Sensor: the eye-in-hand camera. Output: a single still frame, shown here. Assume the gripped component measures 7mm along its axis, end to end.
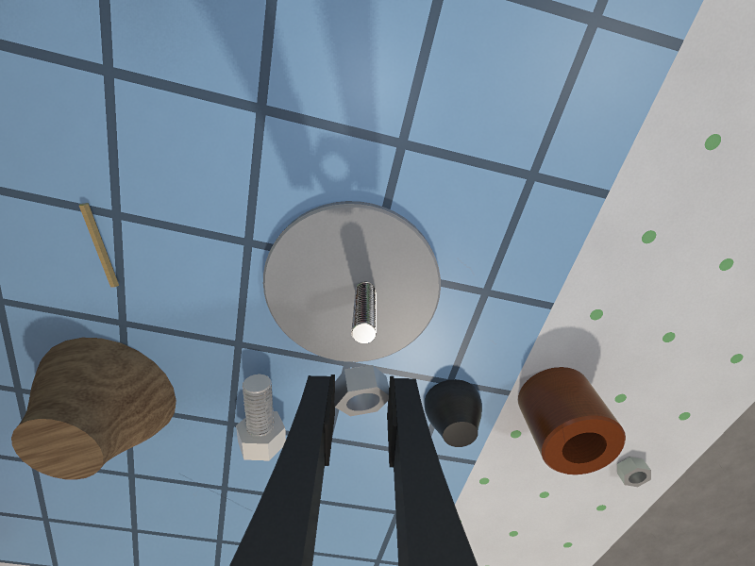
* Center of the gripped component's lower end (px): [359, 379]
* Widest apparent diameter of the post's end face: 24 px
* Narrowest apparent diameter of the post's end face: 20 px
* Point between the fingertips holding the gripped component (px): [361, 395]
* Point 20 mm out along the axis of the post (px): [362, 375]
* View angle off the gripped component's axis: 59°
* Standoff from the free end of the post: 19.8 mm
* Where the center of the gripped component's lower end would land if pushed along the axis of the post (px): [361, 338]
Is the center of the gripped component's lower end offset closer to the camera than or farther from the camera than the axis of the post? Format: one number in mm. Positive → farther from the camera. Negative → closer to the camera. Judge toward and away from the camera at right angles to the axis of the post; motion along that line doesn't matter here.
1.7
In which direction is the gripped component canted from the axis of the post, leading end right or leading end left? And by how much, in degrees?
Left, 11°
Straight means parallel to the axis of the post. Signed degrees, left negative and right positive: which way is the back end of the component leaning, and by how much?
+11°
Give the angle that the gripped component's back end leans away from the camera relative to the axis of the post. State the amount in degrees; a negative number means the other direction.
18
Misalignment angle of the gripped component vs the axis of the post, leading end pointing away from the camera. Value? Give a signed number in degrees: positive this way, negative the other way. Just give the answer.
-18
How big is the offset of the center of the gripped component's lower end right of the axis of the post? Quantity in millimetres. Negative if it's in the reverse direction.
-0.8
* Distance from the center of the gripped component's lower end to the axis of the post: 1.8 mm
